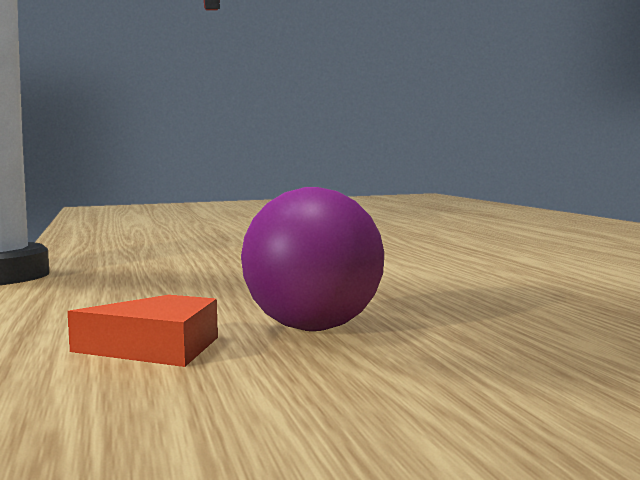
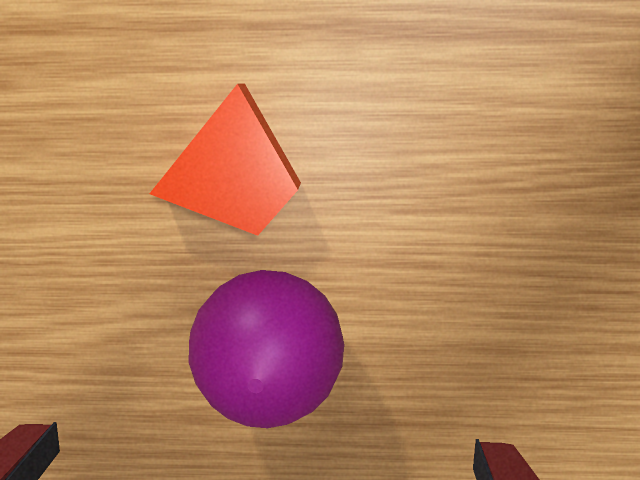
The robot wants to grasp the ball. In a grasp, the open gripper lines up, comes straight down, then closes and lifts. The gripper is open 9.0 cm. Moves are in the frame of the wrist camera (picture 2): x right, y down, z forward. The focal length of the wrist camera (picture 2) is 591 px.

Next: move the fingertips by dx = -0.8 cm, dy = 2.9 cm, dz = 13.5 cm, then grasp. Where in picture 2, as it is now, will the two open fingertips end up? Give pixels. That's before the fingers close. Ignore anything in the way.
(173, 401) and (375, 409)

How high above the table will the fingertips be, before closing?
3.4 cm

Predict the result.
A finger catches its edge, and pushes it aside.

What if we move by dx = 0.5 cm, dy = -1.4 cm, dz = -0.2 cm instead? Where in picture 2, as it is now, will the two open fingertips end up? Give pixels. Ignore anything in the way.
(76, 374) and (499, 390)
